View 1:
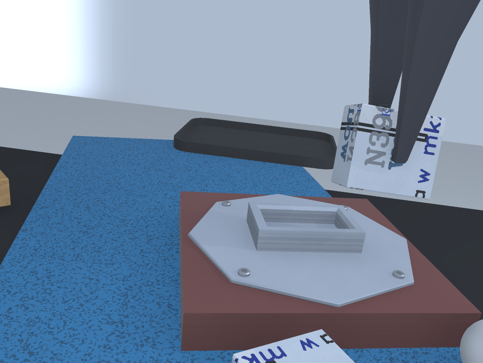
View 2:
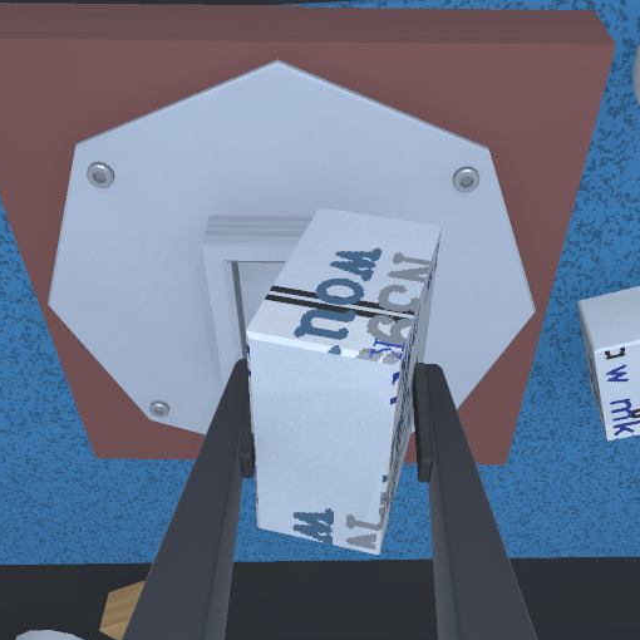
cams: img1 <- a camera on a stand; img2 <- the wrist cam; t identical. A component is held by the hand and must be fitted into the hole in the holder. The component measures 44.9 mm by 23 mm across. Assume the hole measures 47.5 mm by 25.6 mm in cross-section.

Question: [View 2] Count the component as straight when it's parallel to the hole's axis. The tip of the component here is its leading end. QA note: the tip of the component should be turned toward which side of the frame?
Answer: Left
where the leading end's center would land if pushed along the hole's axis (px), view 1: [369, 233]
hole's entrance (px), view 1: [304, 216]
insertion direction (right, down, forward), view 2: [0.02, -0.71, 0.70]
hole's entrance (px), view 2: [289, 342]
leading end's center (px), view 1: [378, 190]
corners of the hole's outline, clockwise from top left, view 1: [259, 206], [336, 208], [351, 227], [268, 225]
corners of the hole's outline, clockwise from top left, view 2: [230, 266], [339, 268], [338, 405], [247, 403]
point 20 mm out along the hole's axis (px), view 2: [283, 398]
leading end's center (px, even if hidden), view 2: [373, 314]

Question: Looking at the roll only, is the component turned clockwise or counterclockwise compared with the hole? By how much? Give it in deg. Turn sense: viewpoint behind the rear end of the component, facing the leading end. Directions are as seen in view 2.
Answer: clockwise, 1 degree
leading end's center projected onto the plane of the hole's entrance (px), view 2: [371, 242]
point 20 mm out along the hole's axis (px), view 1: [309, 183]

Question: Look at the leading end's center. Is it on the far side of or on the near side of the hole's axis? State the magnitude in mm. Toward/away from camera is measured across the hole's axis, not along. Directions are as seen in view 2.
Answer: near side, 31.9 mm

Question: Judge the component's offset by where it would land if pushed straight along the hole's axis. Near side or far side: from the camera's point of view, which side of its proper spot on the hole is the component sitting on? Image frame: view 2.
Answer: Near side
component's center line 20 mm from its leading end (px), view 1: [385, 153]

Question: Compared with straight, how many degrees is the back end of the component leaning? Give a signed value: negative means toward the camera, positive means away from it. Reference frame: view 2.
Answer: -5°

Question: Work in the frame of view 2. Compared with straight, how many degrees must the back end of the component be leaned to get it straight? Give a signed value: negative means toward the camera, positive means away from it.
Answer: +5°
